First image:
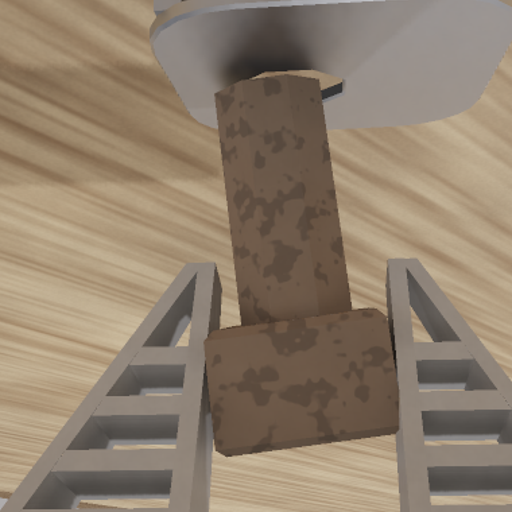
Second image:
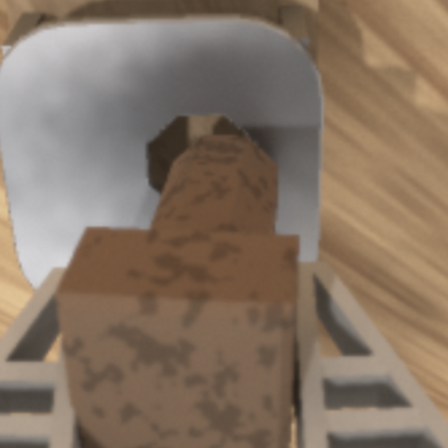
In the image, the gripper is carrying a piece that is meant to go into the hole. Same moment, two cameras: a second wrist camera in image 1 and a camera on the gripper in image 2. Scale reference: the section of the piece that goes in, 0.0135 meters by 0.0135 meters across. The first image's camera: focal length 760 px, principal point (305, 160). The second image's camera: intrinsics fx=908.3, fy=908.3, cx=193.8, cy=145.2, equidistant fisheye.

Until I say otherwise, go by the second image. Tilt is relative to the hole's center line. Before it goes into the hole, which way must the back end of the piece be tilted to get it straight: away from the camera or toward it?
The back end must be tilted 3° away from the camera.
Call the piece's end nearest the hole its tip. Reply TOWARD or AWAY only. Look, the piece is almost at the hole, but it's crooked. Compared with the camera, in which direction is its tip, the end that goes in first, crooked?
AWAY
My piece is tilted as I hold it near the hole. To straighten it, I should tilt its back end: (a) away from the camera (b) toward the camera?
a
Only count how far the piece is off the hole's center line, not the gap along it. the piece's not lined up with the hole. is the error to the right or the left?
to the right
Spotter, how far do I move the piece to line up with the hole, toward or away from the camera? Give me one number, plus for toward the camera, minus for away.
+2 mm
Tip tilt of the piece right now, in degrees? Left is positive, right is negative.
-5°
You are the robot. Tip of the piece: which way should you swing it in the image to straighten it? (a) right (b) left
b
